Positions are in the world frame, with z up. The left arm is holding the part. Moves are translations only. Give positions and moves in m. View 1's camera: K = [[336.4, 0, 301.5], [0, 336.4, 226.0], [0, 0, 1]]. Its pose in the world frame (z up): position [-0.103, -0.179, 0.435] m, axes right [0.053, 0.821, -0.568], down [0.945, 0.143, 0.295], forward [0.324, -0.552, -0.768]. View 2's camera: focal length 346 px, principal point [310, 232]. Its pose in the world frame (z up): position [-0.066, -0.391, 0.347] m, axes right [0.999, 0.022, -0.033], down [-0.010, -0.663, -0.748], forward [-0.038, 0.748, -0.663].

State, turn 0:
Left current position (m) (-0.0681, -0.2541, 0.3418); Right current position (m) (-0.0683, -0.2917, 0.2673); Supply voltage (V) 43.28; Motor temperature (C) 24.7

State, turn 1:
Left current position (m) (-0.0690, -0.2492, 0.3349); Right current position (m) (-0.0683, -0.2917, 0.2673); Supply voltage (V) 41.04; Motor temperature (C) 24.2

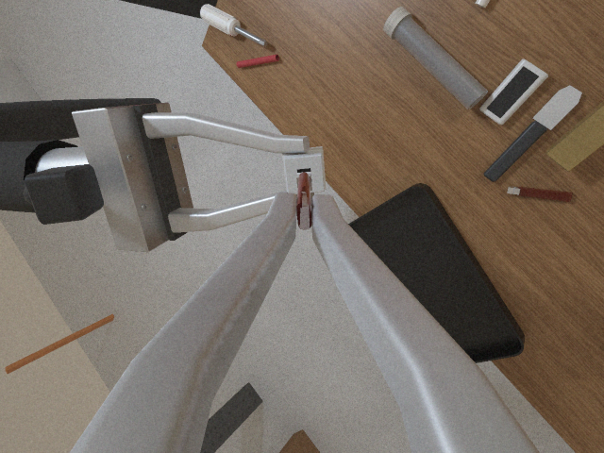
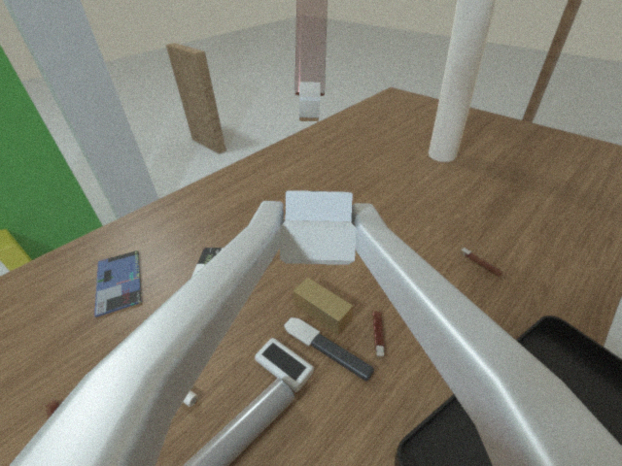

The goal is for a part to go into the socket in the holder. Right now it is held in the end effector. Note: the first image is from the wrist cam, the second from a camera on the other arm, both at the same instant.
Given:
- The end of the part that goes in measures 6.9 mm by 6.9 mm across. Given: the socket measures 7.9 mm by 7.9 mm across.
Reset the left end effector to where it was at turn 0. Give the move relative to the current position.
(0.0009, -0.0049, 0.0069)
